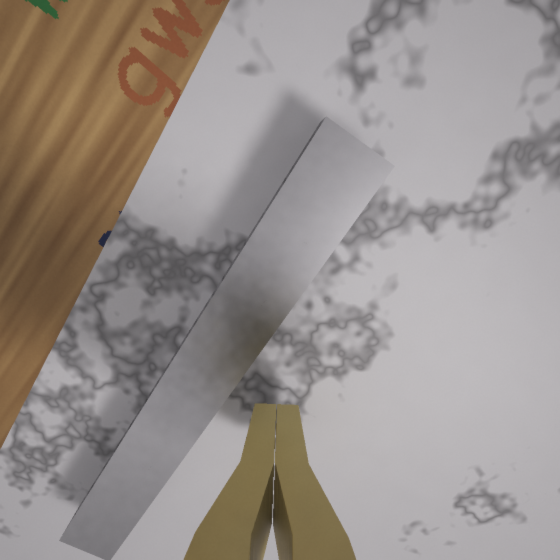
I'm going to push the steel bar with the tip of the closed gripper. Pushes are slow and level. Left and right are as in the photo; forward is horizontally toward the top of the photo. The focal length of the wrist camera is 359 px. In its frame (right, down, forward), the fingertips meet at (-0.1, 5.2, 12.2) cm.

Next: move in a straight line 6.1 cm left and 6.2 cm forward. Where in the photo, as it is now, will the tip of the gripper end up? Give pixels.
(59, 255)

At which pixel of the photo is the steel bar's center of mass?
(197, 379)

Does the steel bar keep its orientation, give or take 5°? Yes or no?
No

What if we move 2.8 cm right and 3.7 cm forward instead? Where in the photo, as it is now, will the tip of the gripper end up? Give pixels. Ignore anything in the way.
(367, 337)

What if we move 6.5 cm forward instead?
(274, 247)

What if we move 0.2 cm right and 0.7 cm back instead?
(280, 447)
